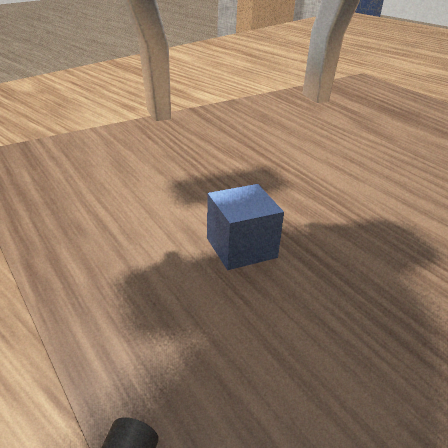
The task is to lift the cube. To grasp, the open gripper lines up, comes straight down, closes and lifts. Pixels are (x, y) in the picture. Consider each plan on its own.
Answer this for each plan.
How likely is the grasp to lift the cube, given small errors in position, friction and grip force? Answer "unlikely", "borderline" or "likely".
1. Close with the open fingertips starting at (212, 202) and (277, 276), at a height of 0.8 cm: likely
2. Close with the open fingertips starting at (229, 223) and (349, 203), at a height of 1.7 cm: unlikely
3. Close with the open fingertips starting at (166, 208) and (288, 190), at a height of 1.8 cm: borderline
